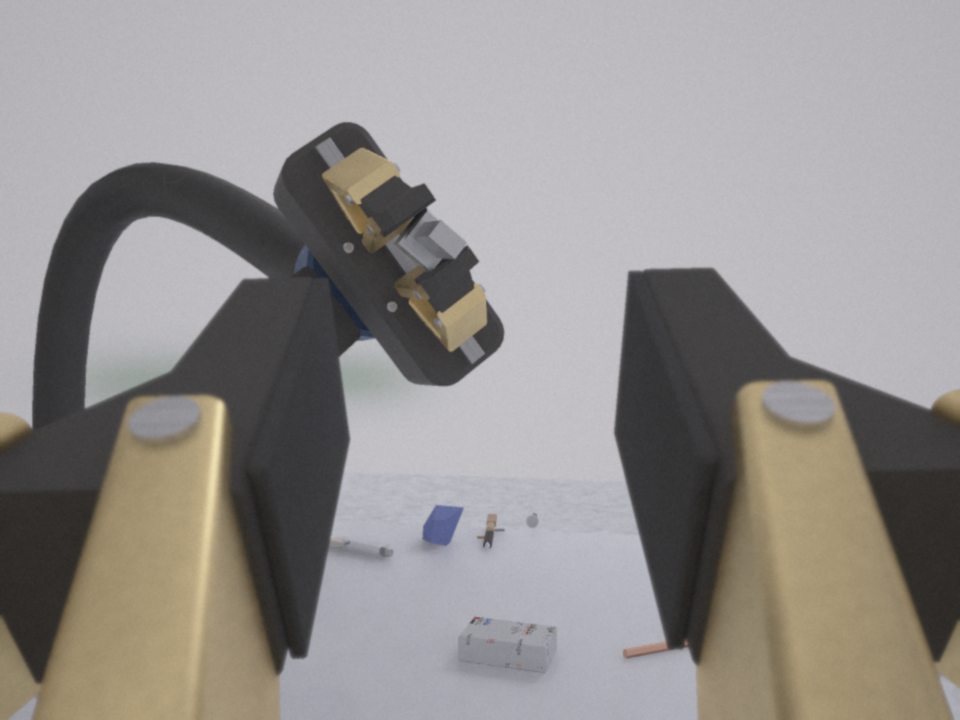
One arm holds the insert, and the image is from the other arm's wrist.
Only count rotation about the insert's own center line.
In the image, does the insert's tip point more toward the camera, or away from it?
toward
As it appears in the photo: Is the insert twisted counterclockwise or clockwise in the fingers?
counterclockwise
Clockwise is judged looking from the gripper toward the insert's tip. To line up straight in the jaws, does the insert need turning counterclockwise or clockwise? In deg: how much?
16 degrees counterclockwise
